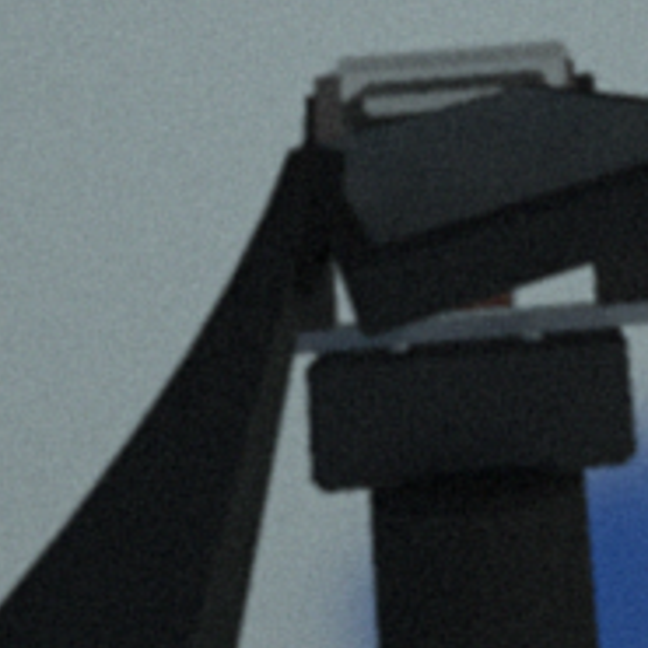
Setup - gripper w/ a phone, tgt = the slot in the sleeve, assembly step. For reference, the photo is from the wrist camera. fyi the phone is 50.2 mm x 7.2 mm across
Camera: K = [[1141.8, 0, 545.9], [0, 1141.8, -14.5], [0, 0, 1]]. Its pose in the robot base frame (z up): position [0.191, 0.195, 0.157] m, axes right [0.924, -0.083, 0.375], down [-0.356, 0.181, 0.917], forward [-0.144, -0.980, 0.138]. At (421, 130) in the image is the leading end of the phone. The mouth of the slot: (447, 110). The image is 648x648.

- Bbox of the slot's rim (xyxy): [340, 83, 553, 138]
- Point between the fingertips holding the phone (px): (531, 166)
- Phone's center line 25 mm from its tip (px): (440, 139)
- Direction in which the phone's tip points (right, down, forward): [-0.24, 0.05, 0.97]
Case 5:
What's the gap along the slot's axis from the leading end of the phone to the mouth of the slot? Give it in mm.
Can't tell exactly from nearly end-on: about 24 to 53 mm. A side view would settle it.
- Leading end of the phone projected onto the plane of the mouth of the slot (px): (435, 104)
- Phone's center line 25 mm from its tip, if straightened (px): (412, 148)
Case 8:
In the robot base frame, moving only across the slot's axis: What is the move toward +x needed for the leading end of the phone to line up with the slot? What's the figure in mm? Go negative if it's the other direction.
2.1
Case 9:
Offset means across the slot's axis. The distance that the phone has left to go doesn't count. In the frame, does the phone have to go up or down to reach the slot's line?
It has to go down in the frame.
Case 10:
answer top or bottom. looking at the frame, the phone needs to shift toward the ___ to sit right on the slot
bottom
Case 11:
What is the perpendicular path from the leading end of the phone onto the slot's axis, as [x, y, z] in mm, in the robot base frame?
[2.1, -0.1, 2.5]
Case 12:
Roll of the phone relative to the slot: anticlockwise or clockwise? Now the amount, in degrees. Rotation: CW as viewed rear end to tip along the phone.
10.4° anticlockwise
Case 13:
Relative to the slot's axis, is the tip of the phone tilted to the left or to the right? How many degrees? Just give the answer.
11.9° left
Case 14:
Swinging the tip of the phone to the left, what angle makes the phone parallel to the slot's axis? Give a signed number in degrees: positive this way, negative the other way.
-11.9
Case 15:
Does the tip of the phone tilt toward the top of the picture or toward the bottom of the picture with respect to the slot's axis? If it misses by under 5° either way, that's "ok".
ok
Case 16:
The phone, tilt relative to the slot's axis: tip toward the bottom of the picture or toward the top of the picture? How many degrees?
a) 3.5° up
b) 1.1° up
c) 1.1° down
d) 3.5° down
d
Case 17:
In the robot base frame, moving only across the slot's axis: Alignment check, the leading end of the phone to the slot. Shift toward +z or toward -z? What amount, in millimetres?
2.5 mm +z
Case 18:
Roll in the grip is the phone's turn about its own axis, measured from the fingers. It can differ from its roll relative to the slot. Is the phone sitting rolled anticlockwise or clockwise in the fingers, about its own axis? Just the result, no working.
Anticlockwise
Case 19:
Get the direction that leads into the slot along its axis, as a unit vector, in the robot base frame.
[-0.18, -0.98, 0.12]
